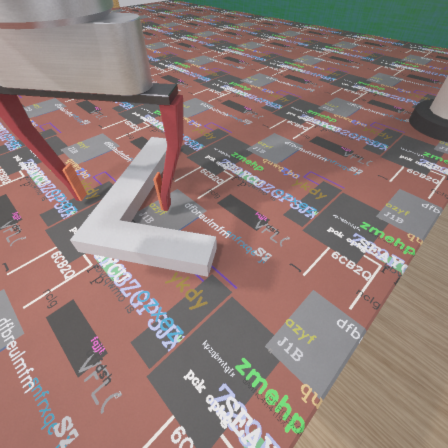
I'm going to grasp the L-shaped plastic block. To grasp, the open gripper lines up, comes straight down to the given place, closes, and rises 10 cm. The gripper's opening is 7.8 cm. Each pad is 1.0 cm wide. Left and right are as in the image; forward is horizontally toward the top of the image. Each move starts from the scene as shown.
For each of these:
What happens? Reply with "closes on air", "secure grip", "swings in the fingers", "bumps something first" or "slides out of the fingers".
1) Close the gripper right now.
secure grip
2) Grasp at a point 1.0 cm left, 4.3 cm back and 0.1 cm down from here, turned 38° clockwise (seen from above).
slides out of the fingers
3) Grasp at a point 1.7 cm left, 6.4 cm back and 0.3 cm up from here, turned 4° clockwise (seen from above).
closes on air
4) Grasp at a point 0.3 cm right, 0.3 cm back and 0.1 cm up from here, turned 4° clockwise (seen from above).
secure grip
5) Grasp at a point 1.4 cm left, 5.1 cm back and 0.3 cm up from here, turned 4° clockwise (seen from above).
bumps something first
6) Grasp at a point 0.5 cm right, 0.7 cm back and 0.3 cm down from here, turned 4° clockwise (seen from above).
secure grip
